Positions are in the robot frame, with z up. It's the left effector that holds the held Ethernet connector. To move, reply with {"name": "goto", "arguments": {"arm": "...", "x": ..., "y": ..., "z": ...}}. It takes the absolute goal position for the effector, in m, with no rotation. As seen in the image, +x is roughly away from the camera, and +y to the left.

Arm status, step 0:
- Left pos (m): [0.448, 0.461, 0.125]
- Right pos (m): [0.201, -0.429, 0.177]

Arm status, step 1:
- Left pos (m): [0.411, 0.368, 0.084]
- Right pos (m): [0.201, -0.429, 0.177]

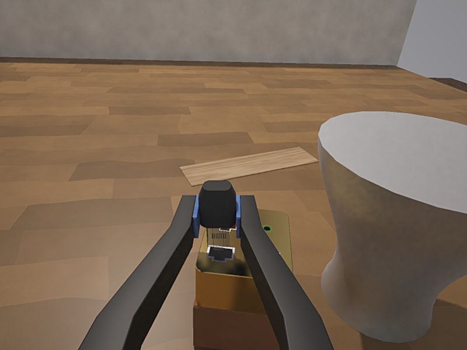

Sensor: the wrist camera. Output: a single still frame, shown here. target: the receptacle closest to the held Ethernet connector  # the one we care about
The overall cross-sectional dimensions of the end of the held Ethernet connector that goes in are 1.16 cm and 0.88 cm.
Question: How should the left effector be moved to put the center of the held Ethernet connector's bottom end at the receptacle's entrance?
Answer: {"name": "goto", "arguments": {"arm": "left", "x": 0.409, "y": 0.367, "z": 0.080}}
